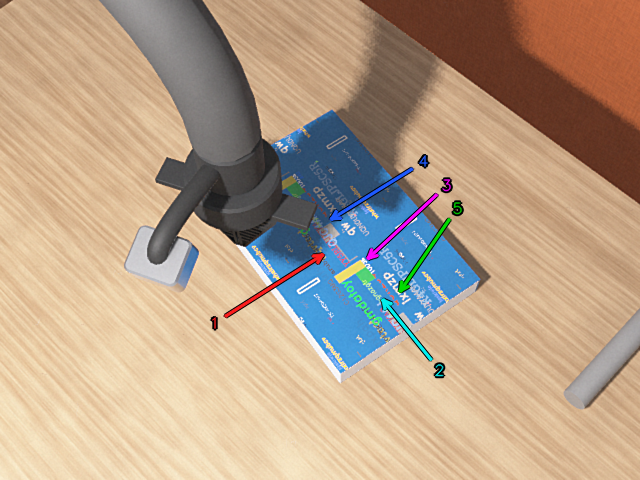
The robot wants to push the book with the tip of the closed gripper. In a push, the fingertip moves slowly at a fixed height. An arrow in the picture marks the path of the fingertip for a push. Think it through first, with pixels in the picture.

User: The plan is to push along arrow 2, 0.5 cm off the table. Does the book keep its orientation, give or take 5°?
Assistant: Center of mass: (336, 238)
Path: (430, 359) to (383, 300)
The line of the push goes through the center of mass.
That leaves almost no lever to turn it.
Answer: Yes
